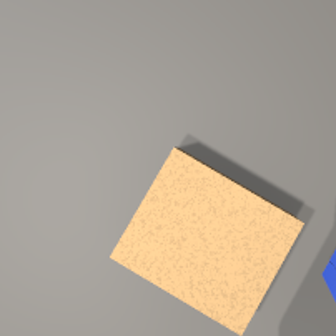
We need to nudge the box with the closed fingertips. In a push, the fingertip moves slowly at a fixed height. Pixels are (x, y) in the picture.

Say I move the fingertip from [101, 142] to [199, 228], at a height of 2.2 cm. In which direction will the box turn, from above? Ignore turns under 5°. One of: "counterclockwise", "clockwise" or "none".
none
